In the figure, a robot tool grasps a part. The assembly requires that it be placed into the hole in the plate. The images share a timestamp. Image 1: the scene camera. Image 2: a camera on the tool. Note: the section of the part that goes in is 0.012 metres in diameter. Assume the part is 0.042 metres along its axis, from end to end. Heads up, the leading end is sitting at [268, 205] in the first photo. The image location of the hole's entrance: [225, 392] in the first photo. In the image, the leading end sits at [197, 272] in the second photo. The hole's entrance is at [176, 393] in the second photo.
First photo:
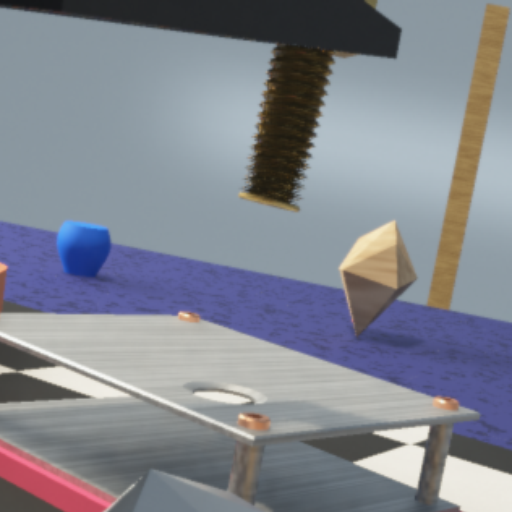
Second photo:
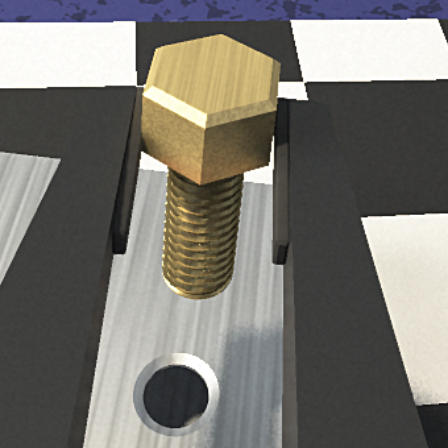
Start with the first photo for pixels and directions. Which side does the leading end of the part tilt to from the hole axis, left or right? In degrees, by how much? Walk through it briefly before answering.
Leading end at [268, 205]
20 mm back along its center line: [294, 96]
If it were straight, that would be at [287, 93]
The difference has a component of 7.2 px right
At about 5.6 px/mm, that's 7.2 / 5.6 = 1.3 mm
Its rear end leans asin(1.3 / 20) = 4° that way, so its leading end points left
Final answer: Left, 4 deg
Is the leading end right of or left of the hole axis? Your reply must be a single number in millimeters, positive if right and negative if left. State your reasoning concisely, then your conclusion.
Leading end at [268, 205], hole at [225, 392]
Gap along the axis ≈ 36.0 mm
Pushed straight in, it lands at [237, 394]
Its miss has a component of 11.8 px right
Scale that way ≈ 5.33 px/mm
Offset = 11.8 / 5.33 = 2.2 mm
Final answer: 2.2
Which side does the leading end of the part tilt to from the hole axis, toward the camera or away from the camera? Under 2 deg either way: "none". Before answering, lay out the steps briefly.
If it were straight, the part would be seen about 87° from end-on
It's seen about 92° from end-on
Its rear end leans 92 - 87 = 5° away from the camera, so its leading end points toward the camera
Final answer: Toward
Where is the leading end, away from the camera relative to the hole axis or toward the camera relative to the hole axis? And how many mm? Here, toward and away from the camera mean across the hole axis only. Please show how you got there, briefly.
The first photo: leading end at [268, 205], hole at [225, 392]
The second photo: leading end at [197, 272], hole at [176, 393]
Let g be the gap along the axis, d the offset away from the first photo's camera, and s the offset to the right in the first photo
s ≈ 2.2 mm
In the first photo it looks 35.0 mm out along the axis: 0.98 g + 0.22 d = 35.0
In the second photo it looks 2.0 mm across the axis (right is positive): -0.63 d + 0.78 s = 2.0
Solving: g = 35.8 mm, d = -0.5 mm
Final answer: Toward, 0.5 mm
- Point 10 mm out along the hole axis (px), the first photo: [233, 340]
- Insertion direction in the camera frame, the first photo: [-0.18, 0.96, 0.19]
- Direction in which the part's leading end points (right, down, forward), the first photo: [-0.24, 0.96, 0.11]
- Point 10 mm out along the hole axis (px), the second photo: [178, 363]
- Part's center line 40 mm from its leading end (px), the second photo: [213, 80]
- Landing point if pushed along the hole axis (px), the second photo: [187, 388]
